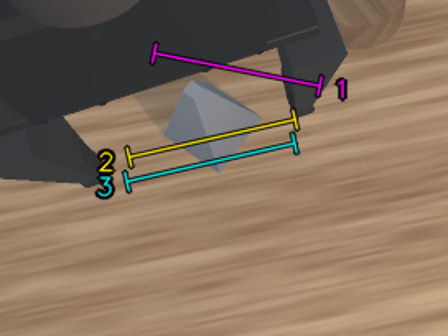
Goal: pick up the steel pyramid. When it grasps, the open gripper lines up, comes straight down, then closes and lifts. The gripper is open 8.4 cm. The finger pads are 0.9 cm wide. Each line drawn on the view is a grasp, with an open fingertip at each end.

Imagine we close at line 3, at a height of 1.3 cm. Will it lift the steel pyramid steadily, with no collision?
No
